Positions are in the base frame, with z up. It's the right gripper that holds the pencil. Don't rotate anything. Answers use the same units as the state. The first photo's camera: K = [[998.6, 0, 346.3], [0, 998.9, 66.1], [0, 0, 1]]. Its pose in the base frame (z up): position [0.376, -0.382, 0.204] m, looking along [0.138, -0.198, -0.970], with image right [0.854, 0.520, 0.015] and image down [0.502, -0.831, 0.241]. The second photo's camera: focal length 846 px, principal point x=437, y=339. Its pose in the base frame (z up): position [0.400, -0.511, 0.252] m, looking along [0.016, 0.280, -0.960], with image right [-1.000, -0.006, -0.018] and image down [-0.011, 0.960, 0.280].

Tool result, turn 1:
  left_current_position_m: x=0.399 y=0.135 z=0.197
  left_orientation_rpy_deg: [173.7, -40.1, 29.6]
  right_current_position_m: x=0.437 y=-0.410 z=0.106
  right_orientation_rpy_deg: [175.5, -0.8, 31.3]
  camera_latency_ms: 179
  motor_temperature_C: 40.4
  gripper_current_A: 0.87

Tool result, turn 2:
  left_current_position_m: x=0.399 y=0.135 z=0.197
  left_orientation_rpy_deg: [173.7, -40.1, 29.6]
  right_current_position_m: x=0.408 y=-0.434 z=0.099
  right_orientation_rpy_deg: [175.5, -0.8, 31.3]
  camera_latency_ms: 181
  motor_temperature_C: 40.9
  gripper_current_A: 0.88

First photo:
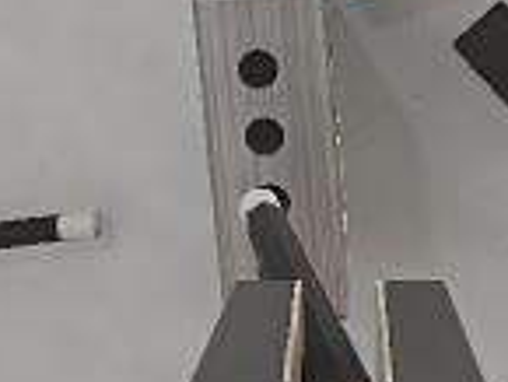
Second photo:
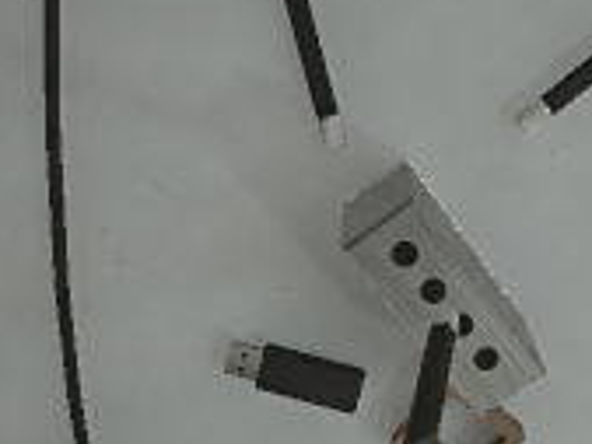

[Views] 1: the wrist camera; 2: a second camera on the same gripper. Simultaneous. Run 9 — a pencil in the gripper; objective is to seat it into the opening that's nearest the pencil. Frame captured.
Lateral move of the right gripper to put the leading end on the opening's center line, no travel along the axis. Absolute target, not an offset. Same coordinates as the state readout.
x=0.410 y=-0.436 z=0.099
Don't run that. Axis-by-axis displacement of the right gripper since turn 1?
x=-0.029 y=-0.024 z=-0.007
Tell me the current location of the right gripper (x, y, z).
x=0.408 y=-0.434 z=0.099
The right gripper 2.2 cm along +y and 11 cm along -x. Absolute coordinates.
x=0.298 y=-0.412 z=0.099
